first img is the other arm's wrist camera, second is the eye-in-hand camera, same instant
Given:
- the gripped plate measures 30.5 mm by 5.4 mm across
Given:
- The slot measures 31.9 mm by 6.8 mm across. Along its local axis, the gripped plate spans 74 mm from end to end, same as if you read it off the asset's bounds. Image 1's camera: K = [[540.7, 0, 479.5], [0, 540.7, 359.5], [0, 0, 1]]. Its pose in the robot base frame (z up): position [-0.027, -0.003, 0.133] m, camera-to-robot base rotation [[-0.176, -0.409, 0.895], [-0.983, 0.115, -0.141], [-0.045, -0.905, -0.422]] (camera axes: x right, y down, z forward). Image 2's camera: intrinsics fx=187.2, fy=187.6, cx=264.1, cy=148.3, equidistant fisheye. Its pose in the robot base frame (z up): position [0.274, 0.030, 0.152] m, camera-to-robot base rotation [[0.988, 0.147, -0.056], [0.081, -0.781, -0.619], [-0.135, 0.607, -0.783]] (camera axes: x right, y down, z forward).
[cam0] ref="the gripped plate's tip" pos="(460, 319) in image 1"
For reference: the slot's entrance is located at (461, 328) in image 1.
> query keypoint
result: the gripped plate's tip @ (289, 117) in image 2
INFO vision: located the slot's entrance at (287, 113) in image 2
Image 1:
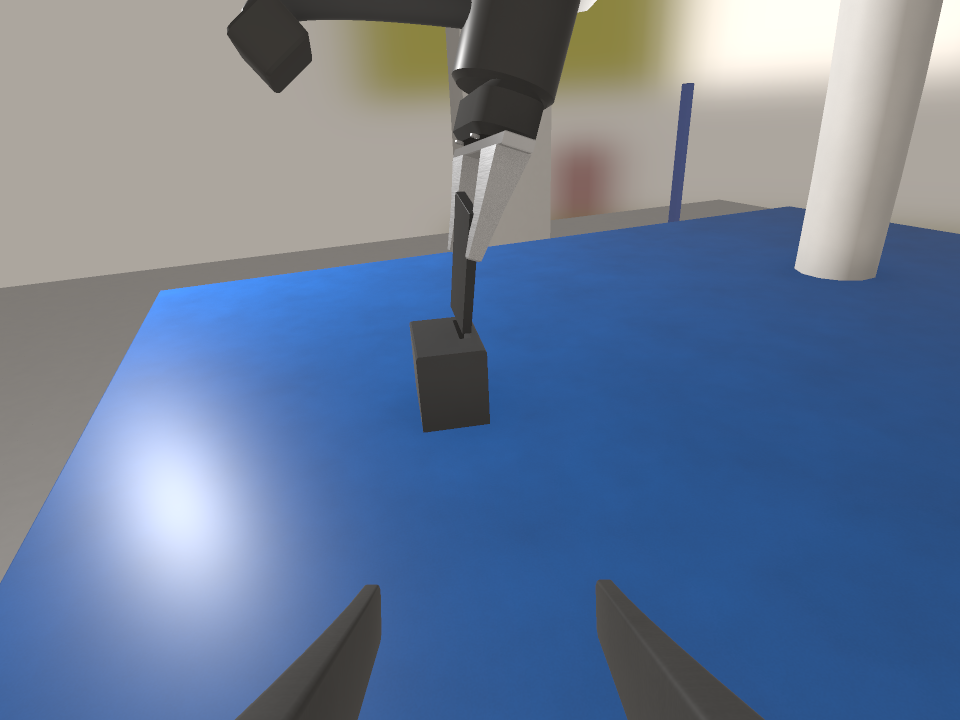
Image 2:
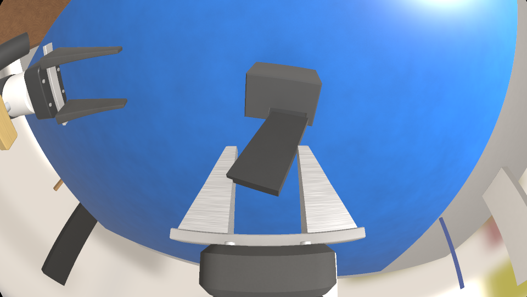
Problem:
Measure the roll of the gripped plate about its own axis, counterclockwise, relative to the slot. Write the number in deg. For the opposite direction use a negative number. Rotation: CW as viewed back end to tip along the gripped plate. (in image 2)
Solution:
6
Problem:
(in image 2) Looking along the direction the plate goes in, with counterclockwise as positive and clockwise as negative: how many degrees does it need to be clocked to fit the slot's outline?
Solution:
-6°
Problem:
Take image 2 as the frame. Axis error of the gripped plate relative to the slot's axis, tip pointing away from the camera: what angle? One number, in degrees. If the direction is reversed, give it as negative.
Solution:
-3
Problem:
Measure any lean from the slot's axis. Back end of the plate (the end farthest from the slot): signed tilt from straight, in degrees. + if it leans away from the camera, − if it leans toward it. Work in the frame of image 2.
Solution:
3°
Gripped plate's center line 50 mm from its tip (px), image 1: (464, 244)
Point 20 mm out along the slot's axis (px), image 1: (459, 297)
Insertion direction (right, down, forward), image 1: [0.05, 0.91, 0.42]
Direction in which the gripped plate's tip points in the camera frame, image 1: [-0.07, 0.79, 0.61]
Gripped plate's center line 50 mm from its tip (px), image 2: (267, 156)
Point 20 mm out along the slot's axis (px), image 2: (286, 125)
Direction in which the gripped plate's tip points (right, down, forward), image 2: [0.37, -0.61, 0.70]
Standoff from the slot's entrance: 5.2 mm
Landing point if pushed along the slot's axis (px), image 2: (290, 114)
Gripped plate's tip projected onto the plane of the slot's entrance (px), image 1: (461, 327)
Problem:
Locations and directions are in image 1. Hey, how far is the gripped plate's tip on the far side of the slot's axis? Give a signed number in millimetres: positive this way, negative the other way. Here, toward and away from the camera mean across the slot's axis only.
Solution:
2.0
